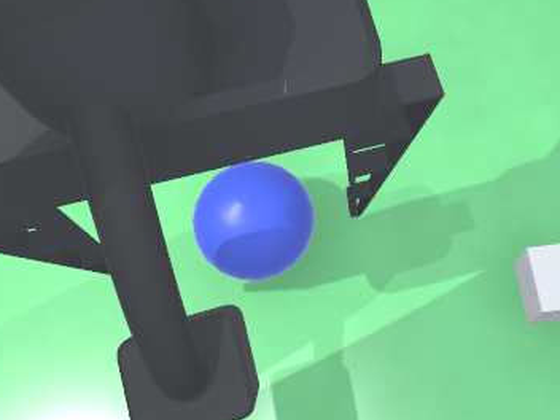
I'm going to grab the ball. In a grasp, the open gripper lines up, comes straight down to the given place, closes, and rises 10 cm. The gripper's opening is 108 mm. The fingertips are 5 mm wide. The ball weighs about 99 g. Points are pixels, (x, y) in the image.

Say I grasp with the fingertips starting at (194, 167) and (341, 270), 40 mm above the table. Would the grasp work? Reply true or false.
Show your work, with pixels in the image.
Way in: clear.
The fingers overlap it by 28 mm from their tips.
Width at the pads: 65 mm
Once gripped, the pads press on it about 10° from head-on.
Weight: about 99 g
Center of mass: (254, 220), 4 mm horizontally from the middle of where it's gripped
The pads can hold that.
Answer: true
